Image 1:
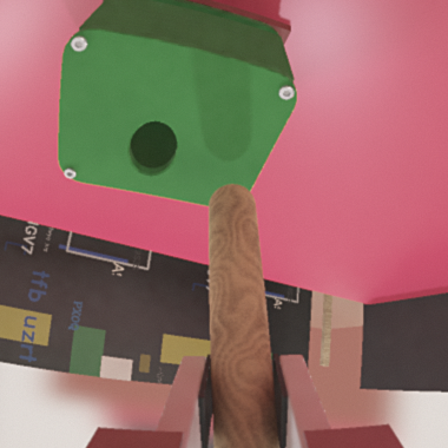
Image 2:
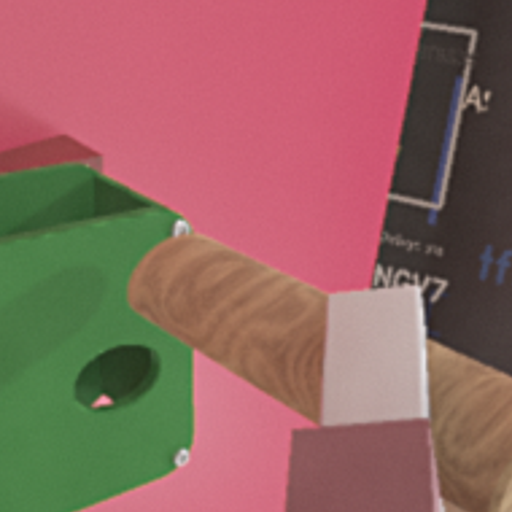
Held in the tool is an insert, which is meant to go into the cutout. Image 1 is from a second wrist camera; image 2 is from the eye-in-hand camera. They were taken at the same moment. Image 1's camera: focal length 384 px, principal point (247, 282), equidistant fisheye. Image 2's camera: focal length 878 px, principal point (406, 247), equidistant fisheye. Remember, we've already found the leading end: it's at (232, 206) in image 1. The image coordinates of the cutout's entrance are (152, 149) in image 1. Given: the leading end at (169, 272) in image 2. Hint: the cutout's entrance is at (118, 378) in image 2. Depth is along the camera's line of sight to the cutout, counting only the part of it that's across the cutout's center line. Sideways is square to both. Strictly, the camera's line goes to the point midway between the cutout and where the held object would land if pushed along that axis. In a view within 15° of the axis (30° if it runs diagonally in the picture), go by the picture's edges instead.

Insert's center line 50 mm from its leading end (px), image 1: (239, 333)
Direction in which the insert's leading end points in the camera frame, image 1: [-0.06, -0.85, 0.52]
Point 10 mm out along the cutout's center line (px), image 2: (139, 396)
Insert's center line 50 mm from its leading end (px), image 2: (318, 353)
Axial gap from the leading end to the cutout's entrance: 14.1 mm
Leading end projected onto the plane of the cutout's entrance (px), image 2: (137, 252)
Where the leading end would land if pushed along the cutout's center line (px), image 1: (231, 180)
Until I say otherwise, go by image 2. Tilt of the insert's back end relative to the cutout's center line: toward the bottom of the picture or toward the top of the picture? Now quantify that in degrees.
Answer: Up, 1.3 degrees
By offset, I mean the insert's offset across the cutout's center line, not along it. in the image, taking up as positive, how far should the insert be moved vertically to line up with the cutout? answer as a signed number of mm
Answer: -27.7 mm
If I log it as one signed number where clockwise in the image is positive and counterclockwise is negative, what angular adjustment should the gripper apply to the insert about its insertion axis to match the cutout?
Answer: 19.9°
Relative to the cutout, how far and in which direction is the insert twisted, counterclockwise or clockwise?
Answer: It's twisted 19.9° counterclockwise.
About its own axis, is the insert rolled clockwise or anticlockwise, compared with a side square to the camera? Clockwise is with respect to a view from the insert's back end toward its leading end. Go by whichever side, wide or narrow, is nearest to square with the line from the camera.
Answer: Clockwise
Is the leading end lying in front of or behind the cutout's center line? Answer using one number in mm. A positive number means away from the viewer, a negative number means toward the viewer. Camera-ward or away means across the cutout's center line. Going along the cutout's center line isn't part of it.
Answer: -17.8
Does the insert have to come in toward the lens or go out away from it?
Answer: out
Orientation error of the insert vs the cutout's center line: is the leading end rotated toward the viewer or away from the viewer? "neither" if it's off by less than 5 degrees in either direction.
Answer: neither
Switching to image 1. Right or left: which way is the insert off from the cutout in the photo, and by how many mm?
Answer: Right, 30.6 mm
